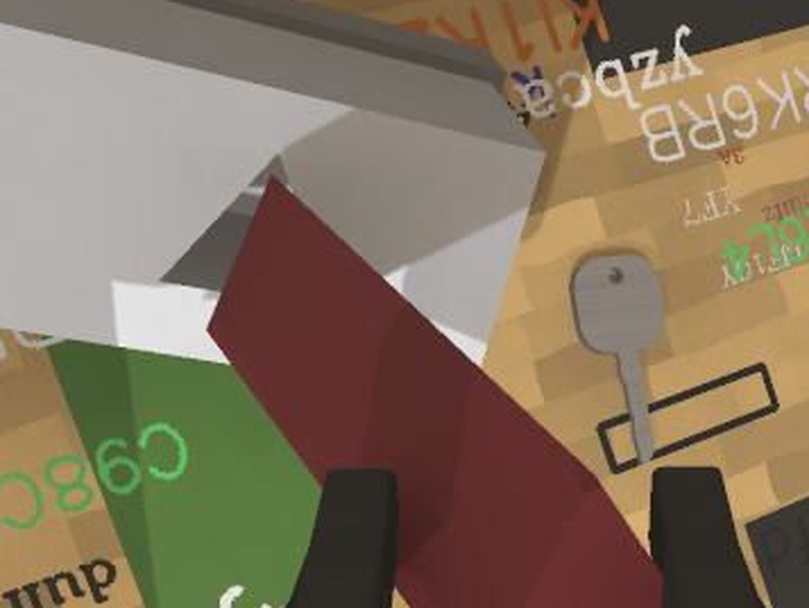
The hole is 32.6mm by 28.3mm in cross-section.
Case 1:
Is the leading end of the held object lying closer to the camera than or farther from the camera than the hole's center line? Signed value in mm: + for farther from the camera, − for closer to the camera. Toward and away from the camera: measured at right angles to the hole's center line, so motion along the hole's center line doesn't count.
+1.4

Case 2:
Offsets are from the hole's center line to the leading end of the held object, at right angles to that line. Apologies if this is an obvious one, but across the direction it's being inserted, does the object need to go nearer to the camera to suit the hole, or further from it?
nearer

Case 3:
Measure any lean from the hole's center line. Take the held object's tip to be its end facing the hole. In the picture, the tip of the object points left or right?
left

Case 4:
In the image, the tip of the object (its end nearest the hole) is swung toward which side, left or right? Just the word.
left

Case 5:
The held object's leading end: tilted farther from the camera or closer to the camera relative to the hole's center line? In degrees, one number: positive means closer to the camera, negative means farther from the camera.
+1

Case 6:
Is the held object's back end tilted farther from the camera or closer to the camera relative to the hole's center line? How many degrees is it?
1° farther

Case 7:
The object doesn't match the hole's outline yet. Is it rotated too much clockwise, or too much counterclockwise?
It's rotated too much counterclockwise.

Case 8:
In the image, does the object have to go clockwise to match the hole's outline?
Yes.
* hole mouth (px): (258,250)
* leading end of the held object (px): (282,268)
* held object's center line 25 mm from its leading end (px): (331,321)
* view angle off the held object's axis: 28°
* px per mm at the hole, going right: 5.5
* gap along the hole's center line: 6.7 mm
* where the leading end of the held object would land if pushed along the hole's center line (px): (279,254)
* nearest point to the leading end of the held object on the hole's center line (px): (260,264)
